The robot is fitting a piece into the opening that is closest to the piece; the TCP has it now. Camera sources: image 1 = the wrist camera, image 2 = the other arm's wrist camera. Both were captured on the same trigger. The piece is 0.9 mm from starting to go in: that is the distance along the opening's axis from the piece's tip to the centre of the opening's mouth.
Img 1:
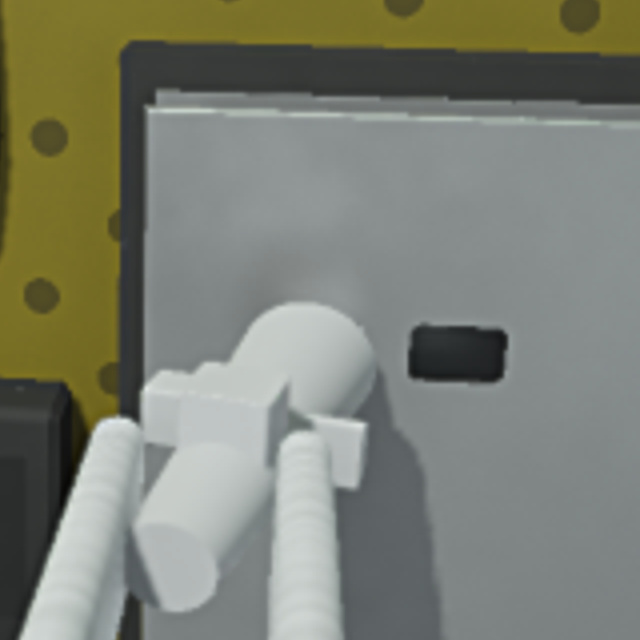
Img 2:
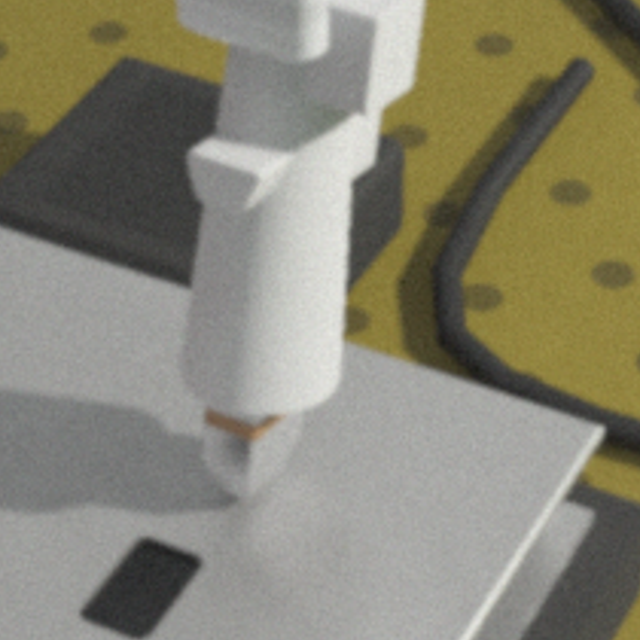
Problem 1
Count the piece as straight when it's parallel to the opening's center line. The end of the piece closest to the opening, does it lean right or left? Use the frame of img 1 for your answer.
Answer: It leans right.
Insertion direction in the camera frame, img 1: [0.08, -0.33, 0.94]
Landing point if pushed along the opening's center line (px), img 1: (328,330)
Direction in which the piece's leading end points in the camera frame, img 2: [-0.09, 0.77, 0.63]
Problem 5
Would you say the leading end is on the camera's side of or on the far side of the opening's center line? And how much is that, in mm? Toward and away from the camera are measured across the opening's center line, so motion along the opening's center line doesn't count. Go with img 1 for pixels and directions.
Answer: Camera's side, 7 mm
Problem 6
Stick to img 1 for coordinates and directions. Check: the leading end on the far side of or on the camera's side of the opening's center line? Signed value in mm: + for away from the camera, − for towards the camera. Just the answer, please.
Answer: -7
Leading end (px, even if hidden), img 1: (328,333)
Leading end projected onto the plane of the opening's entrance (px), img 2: (248,486)
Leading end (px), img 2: (247,479)
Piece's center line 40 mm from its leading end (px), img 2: (287,112)
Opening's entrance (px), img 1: (457,354)
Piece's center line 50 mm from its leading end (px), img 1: (226,480)
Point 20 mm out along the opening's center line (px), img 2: (128,438)
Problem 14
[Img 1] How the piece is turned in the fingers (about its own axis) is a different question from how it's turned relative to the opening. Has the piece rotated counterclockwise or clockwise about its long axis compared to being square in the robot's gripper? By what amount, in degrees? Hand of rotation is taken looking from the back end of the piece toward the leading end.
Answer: 0°
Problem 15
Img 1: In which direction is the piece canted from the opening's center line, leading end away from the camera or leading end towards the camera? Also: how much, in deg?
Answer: Away, 4°
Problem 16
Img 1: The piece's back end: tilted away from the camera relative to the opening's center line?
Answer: No
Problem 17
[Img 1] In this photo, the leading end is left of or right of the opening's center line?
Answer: Left
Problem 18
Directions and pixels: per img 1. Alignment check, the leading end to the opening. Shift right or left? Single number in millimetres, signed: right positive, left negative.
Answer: +16
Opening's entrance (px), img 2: (141,587)
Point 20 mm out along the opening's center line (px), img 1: (476,410)
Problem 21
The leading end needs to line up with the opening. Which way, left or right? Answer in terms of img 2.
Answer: Left
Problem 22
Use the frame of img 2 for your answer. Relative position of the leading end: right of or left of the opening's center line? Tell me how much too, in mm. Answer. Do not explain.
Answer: Right, 11 mm
